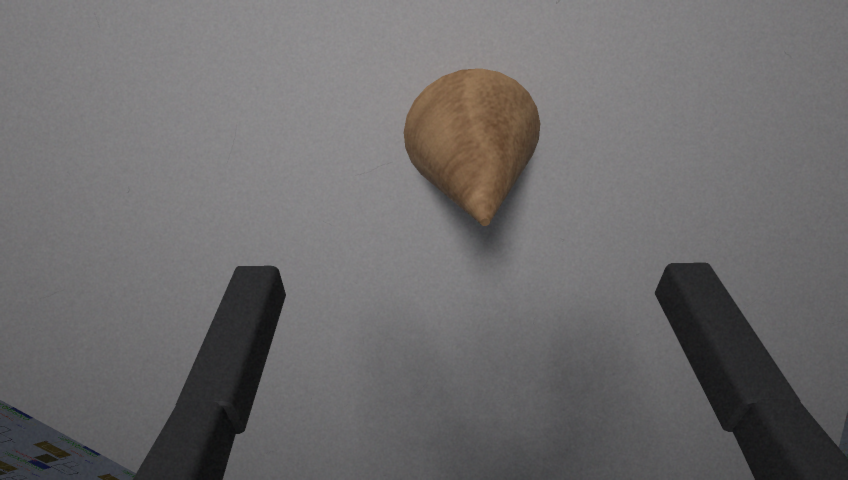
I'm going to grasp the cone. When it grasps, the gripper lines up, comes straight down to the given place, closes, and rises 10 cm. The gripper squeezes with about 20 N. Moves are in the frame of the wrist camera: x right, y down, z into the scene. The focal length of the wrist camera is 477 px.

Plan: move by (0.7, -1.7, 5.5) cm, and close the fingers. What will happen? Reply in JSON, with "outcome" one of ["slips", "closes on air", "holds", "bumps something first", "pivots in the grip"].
{"outcome": "holds"}

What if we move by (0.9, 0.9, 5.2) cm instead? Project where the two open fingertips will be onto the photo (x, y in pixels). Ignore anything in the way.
(353, 293) and (611, 291)

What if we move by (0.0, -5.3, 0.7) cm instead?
(291, 68) and (645, 65)

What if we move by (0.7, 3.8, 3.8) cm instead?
(340, 390) and (621, 389)

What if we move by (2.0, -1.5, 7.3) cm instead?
(390, 226) and (618, 224)

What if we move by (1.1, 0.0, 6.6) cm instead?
(364, 265) and (601, 264)

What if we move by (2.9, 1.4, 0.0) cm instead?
(405, 338) and (782, 336)

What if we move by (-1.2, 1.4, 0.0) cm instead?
(234, 340) and (609, 338)
